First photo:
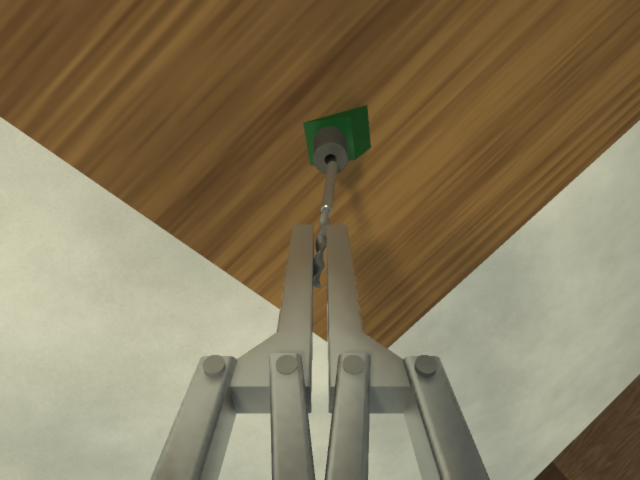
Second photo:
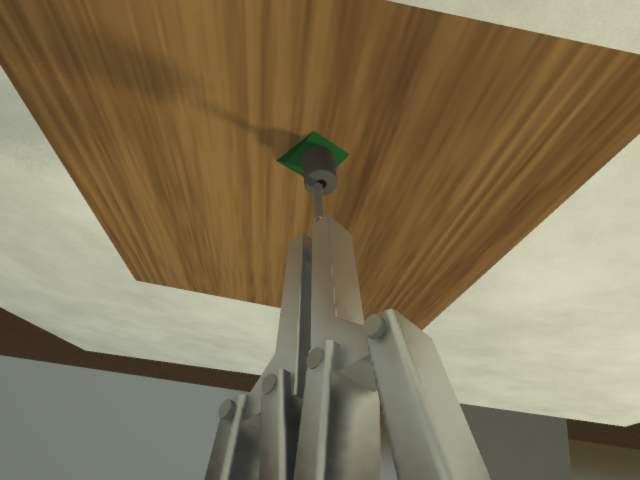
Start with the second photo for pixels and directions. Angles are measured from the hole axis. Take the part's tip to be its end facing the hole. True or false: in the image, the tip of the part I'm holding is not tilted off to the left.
True

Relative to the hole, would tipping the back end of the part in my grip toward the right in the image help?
Yes

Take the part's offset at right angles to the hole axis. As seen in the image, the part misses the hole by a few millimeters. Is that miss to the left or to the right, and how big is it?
To the left, 1.3 mm

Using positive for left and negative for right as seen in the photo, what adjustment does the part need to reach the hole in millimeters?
-1.3 mm

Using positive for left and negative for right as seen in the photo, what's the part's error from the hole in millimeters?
+1.3 mm

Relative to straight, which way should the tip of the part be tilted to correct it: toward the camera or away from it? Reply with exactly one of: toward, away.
toward

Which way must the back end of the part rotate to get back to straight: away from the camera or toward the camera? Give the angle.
Away from the camera, 12°
